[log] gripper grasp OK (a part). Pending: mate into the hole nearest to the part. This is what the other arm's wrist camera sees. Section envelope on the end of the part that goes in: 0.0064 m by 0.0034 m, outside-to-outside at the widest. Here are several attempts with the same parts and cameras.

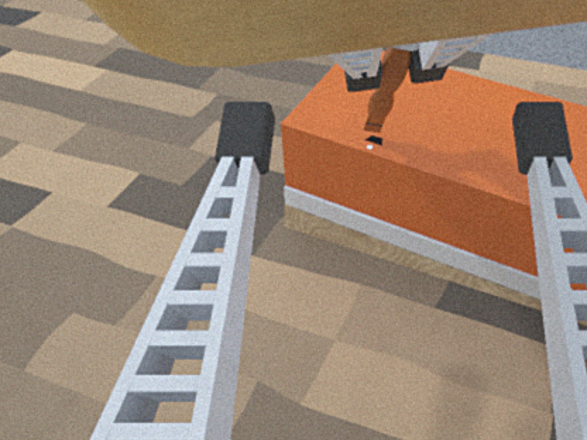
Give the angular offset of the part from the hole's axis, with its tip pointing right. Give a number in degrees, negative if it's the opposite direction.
-10
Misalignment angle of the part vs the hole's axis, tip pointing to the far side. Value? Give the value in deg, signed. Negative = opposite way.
16
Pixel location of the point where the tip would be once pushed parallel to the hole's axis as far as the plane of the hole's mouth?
(371, 142)

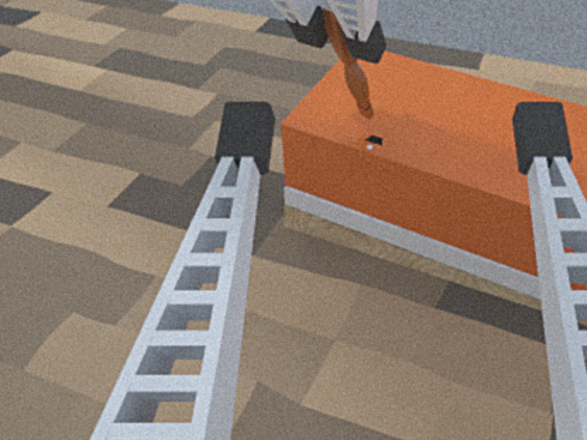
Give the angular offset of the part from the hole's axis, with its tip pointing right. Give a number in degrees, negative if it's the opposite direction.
17
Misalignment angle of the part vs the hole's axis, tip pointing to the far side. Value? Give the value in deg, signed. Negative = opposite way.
-2
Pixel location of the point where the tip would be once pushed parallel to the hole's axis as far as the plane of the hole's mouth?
(367, 126)
